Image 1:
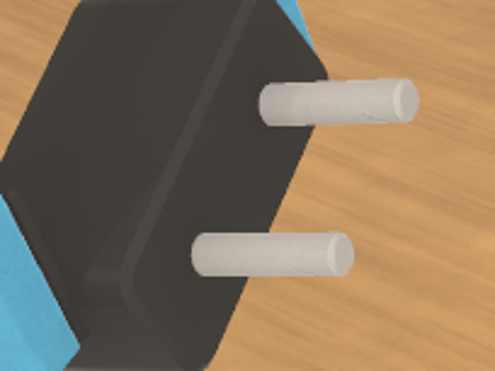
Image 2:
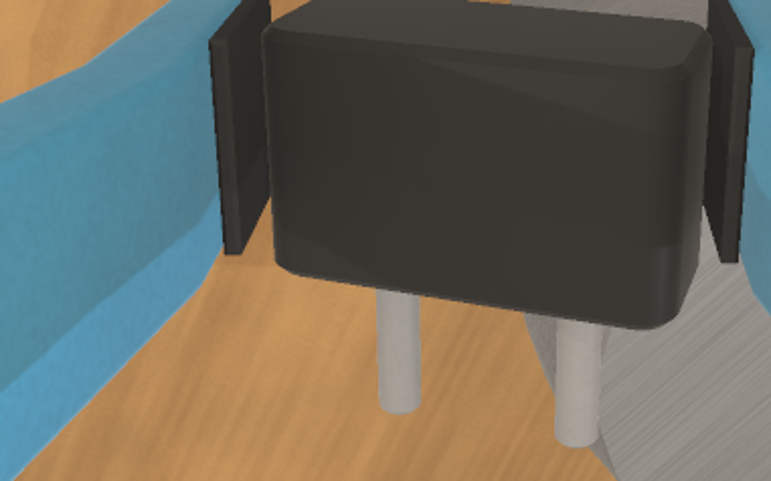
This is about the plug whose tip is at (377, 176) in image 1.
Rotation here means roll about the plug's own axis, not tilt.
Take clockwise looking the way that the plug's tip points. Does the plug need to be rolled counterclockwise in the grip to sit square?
yes
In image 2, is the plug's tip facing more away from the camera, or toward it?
away
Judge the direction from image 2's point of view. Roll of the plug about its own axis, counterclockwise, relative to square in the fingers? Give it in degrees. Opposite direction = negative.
-17
